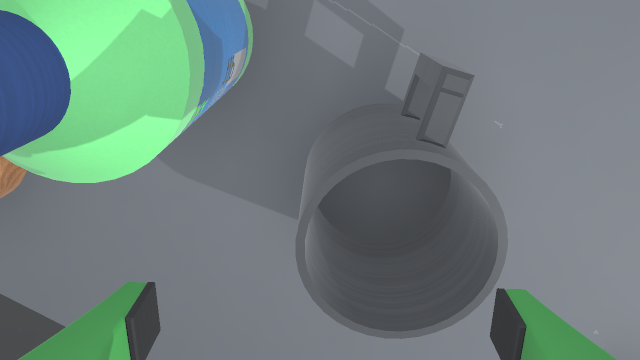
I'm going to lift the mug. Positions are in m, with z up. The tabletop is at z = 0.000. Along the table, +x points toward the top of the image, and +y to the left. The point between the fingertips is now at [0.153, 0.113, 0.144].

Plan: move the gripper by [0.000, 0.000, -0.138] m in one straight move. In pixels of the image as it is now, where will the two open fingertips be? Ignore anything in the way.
[246, 146] and [407, 148]

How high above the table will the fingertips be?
0.007 m

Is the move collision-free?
No.

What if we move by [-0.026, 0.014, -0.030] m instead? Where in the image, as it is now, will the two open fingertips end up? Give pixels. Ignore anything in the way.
[154, 321] and [408, 326]

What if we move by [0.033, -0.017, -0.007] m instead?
[227, 166] and [575, 171]
